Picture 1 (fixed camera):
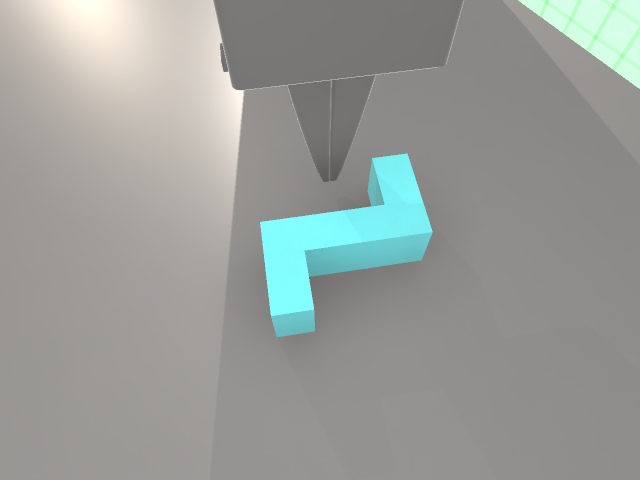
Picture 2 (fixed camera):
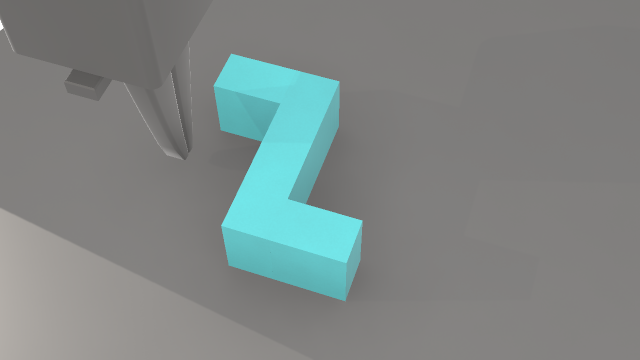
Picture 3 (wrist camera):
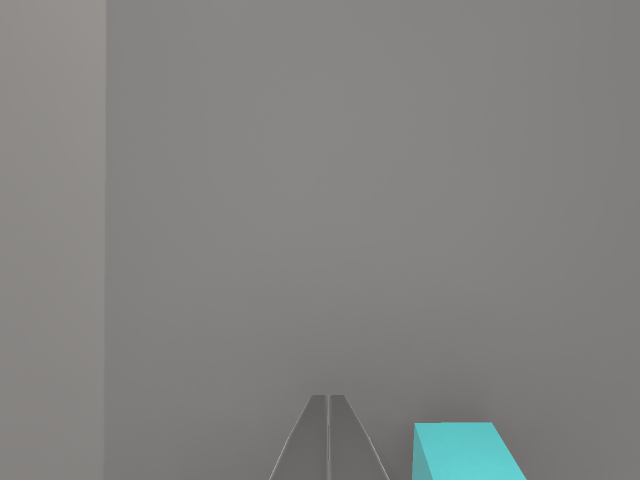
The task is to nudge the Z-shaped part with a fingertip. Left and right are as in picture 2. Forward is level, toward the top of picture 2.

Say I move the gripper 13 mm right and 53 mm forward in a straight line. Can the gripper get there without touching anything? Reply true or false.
true
